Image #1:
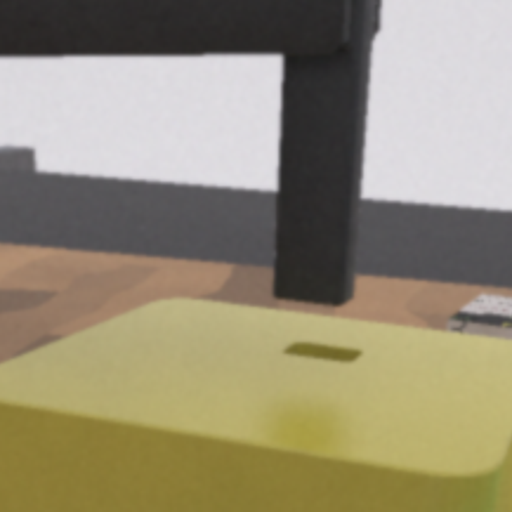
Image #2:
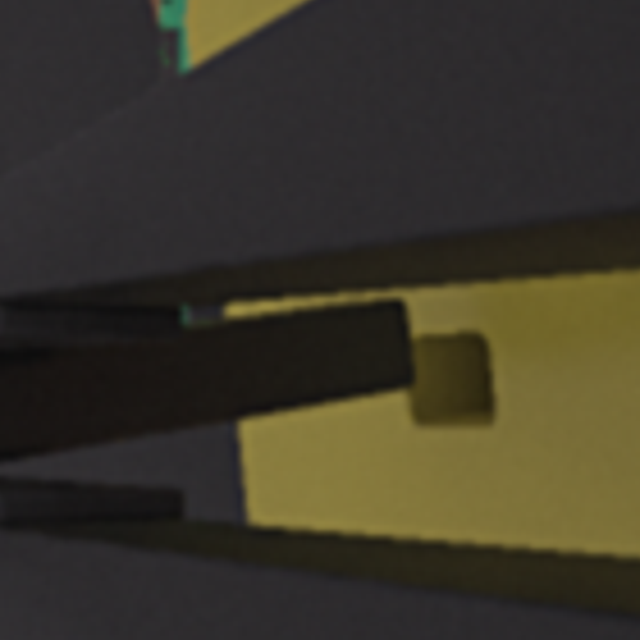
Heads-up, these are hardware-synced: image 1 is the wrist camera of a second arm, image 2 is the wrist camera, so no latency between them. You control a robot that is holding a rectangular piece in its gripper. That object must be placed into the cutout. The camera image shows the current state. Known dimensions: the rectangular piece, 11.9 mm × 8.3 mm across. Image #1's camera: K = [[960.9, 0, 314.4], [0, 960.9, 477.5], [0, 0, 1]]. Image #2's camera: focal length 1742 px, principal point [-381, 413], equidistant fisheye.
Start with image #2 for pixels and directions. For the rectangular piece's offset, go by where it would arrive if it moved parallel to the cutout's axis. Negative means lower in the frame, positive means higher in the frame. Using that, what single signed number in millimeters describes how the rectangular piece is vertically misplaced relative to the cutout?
+4 mm

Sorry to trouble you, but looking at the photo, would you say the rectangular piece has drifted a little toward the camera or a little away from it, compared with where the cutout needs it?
toward
